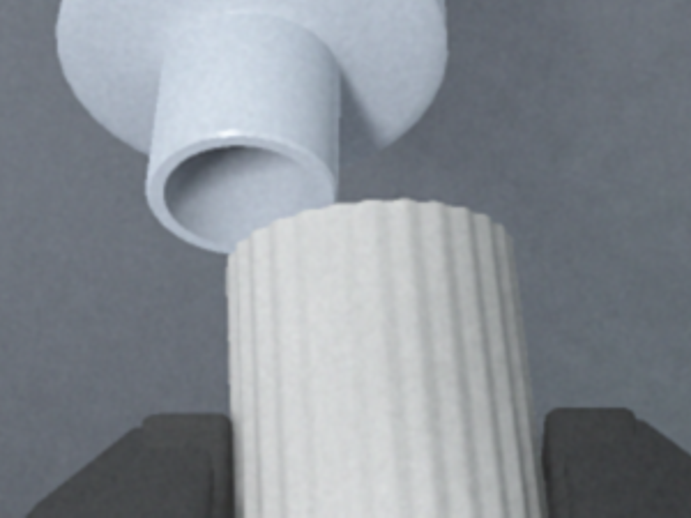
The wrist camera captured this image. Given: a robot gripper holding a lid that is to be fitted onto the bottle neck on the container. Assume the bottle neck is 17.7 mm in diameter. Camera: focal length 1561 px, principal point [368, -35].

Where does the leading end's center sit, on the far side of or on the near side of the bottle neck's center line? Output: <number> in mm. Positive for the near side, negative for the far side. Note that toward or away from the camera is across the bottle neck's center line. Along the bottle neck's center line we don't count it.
6.1

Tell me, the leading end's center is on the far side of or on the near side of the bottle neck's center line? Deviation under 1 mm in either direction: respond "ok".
near side

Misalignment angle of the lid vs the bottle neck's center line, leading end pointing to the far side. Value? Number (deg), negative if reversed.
-15

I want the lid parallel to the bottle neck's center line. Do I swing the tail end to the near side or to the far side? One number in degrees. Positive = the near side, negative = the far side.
15

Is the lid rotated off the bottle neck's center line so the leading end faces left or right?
left
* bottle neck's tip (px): [241, 197]
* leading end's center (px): [370, 259]
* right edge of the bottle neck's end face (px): [337, 200]
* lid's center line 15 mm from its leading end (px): [384, 437]
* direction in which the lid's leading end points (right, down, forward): [-0.07, -0.84, 0.54]
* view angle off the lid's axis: 68°
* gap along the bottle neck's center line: 11.3 mm
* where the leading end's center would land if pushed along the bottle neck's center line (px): [370, 157]
